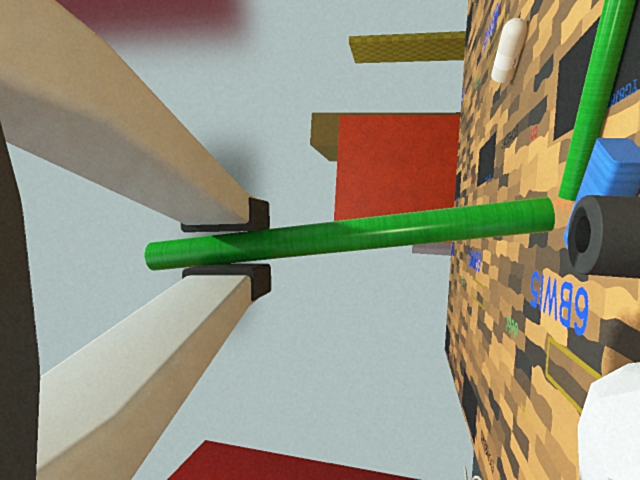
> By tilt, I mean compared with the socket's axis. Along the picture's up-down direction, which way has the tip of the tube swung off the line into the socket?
Upward
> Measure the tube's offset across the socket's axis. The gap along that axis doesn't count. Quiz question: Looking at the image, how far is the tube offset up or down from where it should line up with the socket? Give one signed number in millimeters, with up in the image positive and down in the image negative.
+5.7 mm
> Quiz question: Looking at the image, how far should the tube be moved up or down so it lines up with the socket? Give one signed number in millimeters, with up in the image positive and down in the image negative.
-5.7 mm
